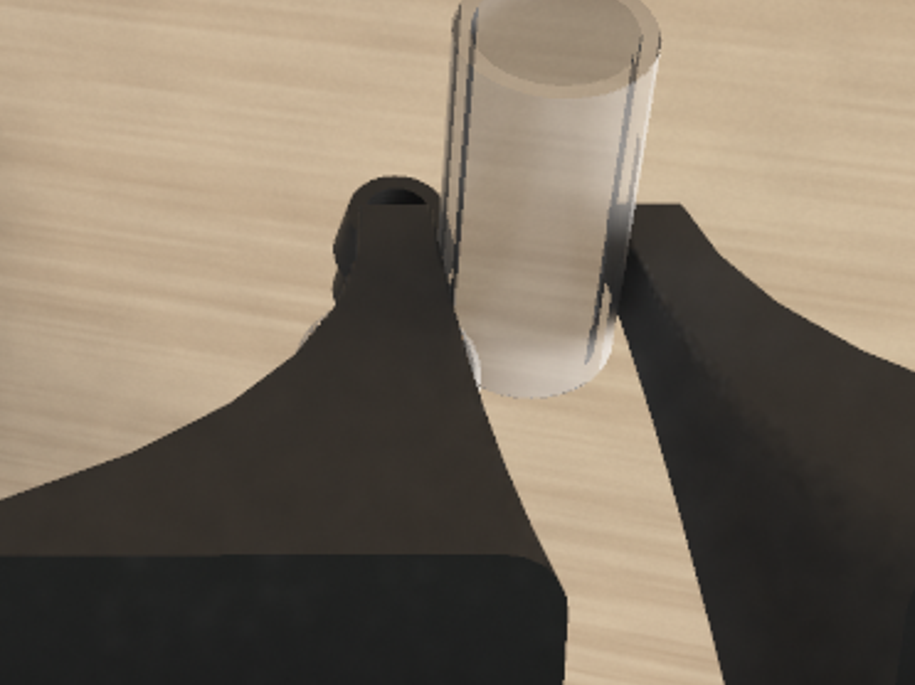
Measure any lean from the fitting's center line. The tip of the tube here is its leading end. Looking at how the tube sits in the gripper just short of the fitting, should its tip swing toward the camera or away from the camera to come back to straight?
Its tip should swing 3.8° away from the camera.
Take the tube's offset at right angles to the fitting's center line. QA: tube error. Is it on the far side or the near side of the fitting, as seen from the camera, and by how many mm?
Near side, 16.1 mm
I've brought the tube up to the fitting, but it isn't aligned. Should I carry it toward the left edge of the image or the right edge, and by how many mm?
The left edge, 10.4 mm
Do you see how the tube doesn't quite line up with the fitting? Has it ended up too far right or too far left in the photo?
It's ended up too far right.
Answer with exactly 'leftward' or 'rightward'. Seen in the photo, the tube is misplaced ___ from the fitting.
rightward
